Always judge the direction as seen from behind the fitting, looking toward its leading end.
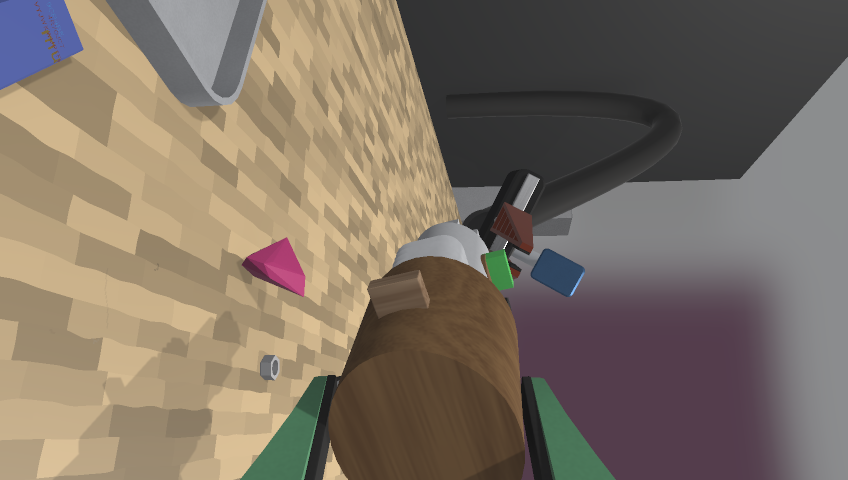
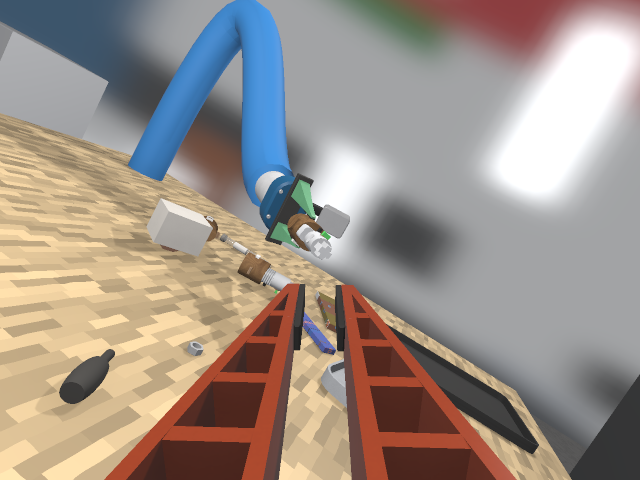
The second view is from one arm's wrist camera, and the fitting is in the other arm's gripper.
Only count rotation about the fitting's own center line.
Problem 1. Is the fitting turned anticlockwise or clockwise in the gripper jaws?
Anticlockwise
